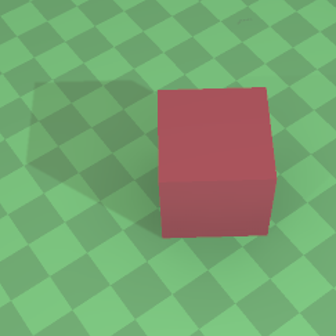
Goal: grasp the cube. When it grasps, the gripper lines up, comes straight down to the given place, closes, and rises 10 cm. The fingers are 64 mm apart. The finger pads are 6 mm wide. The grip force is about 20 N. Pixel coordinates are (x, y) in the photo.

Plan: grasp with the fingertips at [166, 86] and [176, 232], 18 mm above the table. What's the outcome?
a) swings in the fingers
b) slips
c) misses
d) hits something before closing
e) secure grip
e
